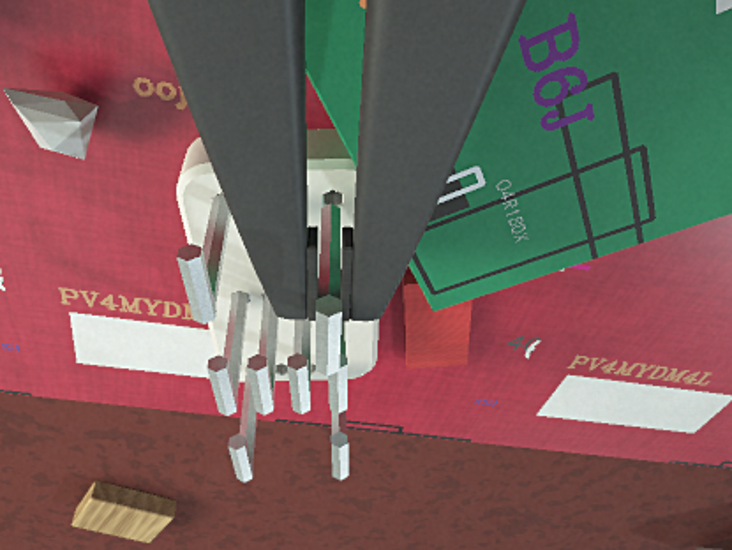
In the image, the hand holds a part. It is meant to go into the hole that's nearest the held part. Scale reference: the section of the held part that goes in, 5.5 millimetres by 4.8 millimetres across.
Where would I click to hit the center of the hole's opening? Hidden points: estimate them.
x=333, y=199

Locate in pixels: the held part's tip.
x=330, y=211

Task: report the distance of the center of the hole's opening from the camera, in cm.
16.4 cm

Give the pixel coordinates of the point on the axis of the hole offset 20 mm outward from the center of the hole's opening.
x=334, y=248

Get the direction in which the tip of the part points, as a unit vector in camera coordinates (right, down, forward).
[0.02, -0.76, 0.65]

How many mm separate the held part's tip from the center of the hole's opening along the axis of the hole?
9.4 mm

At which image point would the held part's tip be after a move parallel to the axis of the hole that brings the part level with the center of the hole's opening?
x=330, y=189

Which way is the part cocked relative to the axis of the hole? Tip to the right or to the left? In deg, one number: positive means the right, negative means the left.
2

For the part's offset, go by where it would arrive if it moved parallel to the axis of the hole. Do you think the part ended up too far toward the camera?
Yes

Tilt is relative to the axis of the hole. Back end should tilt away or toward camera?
toward
